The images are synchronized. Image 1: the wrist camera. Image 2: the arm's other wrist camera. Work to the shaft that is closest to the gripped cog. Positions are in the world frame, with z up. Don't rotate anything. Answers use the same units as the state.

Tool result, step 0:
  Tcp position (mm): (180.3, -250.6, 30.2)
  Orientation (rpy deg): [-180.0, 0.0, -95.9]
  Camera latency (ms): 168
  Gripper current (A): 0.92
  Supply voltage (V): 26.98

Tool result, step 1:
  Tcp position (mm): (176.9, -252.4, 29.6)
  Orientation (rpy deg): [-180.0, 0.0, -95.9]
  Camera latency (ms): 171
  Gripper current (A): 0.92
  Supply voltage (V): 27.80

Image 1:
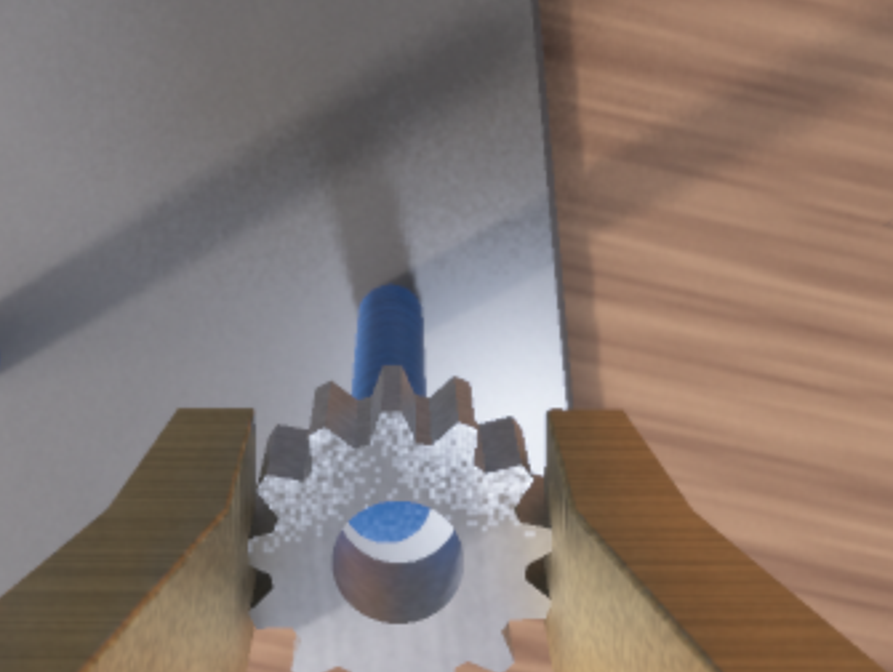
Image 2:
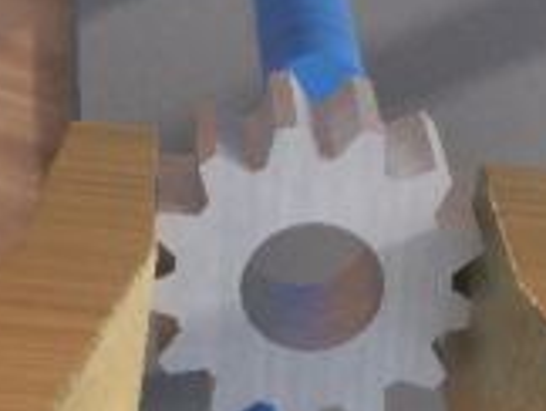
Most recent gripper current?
0.92 A

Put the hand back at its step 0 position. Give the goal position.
(180.3, -250.6, 30.2)
